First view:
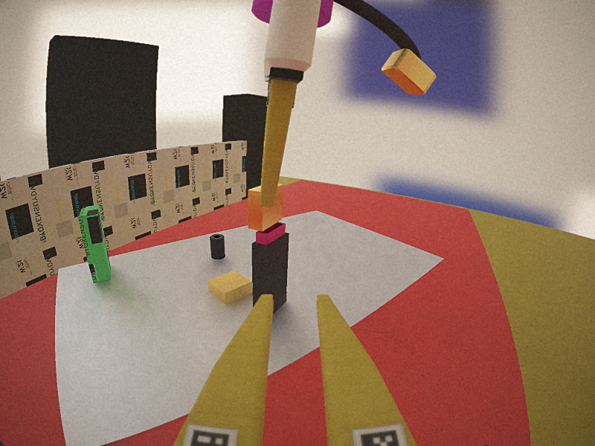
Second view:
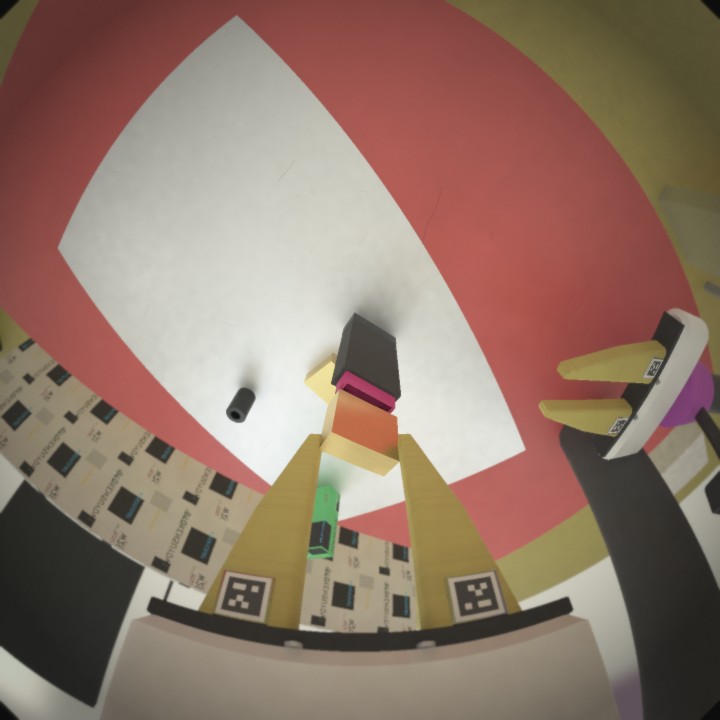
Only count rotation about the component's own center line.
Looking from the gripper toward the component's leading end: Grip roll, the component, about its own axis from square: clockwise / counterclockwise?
Clockwise
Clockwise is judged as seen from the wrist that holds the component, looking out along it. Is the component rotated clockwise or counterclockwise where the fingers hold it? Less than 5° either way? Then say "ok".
Clockwise
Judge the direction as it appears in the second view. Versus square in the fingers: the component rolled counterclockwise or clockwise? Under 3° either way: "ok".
Clockwise
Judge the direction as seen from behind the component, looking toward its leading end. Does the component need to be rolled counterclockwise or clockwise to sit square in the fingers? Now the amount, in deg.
30.2° counterclockwise
